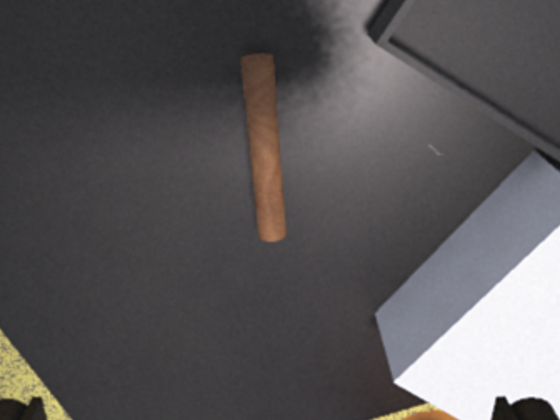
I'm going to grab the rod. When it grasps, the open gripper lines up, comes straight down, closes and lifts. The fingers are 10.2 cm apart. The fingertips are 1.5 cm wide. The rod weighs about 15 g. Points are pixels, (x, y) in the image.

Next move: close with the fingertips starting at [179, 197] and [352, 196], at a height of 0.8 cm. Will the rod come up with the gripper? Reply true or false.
true
